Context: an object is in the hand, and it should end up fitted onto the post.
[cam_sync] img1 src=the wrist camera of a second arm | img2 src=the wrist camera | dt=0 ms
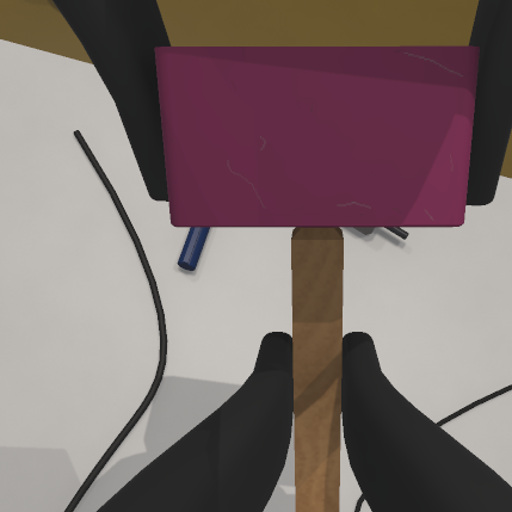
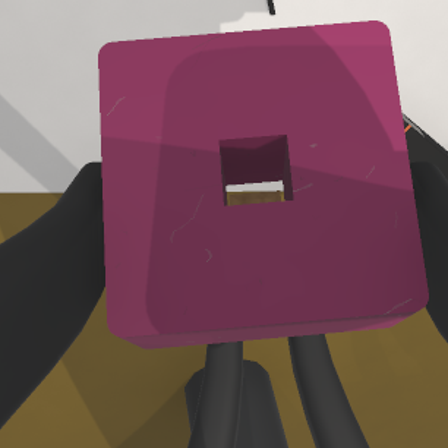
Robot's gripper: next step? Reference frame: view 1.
It's lined up and straight, so slide it straight on.

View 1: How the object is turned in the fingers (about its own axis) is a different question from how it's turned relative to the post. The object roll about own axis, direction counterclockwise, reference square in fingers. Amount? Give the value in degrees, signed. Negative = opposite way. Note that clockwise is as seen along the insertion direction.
5.1

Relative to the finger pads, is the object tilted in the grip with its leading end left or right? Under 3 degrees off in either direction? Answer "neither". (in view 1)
neither
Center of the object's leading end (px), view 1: (317,204)
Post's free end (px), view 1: (317,224)
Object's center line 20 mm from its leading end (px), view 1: (317,62)
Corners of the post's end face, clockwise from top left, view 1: (301,222), (333,222), (333,227), (301,227)
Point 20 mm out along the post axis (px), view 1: (317,86)
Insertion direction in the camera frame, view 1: [0.00, 0.92, 0.38]
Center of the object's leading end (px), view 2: (256,210)
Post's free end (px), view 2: (256,215)
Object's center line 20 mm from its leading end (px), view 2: (255,171)
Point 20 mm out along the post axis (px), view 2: (256,177)
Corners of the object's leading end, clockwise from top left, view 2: (125,103), (366,83), (400,327), (135,350)
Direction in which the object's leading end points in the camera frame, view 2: [0.01, 0.27, 0.96]
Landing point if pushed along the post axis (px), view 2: (256,215)
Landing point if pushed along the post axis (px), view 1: (317,225)
